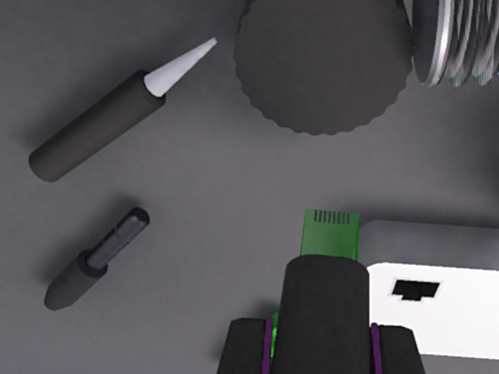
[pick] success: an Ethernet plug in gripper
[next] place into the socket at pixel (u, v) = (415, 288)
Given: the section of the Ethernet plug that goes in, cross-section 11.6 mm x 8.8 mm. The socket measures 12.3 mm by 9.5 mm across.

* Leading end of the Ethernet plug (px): (331, 220)
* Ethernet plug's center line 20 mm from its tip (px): (325, 294)
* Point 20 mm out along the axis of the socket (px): (426, 352)
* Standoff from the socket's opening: 8.8 mm
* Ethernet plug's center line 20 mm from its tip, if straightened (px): (333, 294)
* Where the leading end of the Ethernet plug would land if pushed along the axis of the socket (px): (330, 193)
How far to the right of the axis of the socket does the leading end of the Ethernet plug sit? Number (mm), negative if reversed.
-18.7
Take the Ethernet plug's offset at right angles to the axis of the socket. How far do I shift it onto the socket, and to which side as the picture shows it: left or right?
18.7 mm to the right
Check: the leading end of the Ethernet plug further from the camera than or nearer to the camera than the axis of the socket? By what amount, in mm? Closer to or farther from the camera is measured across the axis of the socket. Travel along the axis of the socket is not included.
Nearer, 39.9 mm
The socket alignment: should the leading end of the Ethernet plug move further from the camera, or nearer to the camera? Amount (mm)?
Further, 39.9 mm
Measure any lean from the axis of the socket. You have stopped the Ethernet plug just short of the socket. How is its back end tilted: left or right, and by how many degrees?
Left, 4°
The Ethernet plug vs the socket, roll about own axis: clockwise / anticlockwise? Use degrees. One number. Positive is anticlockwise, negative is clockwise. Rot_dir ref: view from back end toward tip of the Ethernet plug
2
